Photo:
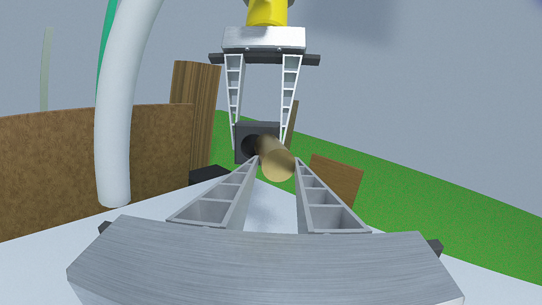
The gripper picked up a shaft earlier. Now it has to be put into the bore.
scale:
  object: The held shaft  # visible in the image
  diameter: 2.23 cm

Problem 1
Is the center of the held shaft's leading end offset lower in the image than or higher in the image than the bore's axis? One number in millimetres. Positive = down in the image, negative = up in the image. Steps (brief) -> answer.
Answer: Tip at x=267, y=146, bore at x=253, y=147
Gap along the axis ≈ 10.9 mm
Pushed straight in, it lands at x=267, y=143
Its miss has a component of 4.0 px up in the image
Scale that way ≈ 1.07 px/mm
Offset = 4.0 / 1.07 = 3.7 mm
So: -3.7
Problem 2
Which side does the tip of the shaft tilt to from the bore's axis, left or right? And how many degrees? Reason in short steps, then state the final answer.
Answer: Tip at x=267, y=146
50 mm back along its center line: x=276, y=162
If it were straight, that would be at x=261, y=161
The difference has a component of 15.0 px right
At about 1.5 px/mm, that's 15.0 / 1.5 = 10.0 mm
Its tail end leans asin(10.0 / 50) = 12° that way, so its tip points left
So: Left, 12°
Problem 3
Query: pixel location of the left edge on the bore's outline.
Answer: x=240, y=147
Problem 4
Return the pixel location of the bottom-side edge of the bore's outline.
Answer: x=253, y=160
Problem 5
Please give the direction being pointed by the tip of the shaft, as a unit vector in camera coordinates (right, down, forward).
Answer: [-0.15, -0.24, 0.96]
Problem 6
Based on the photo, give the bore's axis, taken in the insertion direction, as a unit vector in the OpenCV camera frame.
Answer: [0.05, -0.23, 0.97]
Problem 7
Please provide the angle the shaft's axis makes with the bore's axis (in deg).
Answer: 12°
